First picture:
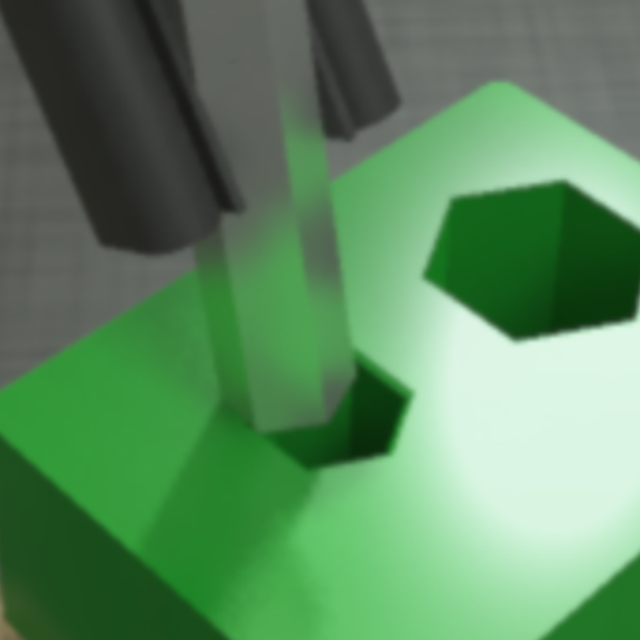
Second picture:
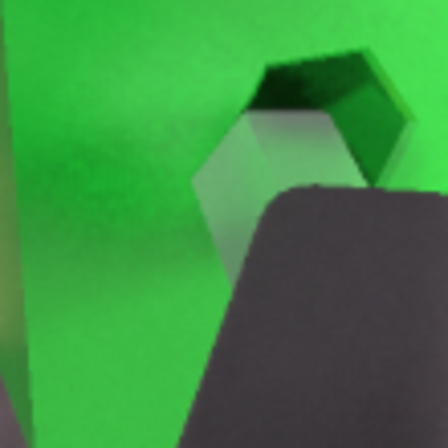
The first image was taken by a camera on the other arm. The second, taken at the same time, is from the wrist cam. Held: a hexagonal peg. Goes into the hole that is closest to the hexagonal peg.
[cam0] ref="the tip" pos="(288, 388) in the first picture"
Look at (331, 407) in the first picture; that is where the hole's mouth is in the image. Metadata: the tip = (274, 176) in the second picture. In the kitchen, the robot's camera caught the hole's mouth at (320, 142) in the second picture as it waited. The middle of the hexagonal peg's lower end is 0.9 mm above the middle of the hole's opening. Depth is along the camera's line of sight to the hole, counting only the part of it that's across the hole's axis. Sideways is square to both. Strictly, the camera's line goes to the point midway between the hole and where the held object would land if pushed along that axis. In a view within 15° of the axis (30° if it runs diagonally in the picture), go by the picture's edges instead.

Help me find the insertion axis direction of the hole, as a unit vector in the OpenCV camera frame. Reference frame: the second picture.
[-0.40, -0.23, 0.89]
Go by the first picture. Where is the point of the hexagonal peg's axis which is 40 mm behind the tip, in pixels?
(239, 80)
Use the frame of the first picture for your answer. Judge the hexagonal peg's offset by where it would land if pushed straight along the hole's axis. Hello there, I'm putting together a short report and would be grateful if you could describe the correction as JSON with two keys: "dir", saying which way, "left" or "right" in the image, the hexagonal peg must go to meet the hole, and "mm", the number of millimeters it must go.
{"dir": "right", "mm": 4}
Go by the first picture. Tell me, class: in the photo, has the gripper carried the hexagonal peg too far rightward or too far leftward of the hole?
It has carried it too far leftward.
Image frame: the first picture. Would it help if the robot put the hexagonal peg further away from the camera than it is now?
No
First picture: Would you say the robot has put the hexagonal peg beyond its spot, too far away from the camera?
Yes
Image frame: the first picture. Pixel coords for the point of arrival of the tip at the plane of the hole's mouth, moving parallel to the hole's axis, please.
(288, 394)
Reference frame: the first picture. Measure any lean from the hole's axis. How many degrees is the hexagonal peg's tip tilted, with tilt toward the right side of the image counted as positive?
7°
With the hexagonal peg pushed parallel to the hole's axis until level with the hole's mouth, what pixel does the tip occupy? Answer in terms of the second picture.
(271, 172)
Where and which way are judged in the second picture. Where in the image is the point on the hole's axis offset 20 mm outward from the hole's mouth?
(412, 248)
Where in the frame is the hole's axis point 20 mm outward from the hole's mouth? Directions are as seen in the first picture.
(334, 263)
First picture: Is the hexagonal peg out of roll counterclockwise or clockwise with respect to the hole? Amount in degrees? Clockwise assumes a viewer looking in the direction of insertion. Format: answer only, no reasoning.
Clockwise, 9°
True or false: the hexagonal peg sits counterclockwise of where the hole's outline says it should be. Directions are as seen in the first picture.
False.
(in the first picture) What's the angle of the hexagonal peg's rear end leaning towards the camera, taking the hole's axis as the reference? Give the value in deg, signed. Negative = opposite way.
-1
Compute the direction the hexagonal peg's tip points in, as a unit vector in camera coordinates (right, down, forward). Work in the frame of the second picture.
[-0.31, -0.31, 0.90]
